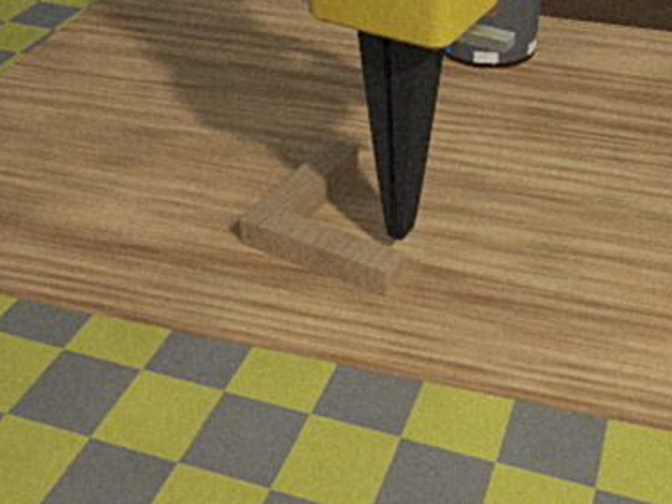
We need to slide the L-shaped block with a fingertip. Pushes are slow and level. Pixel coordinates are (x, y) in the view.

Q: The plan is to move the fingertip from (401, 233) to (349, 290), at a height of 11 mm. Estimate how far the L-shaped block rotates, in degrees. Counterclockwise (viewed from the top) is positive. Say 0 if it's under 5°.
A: -31
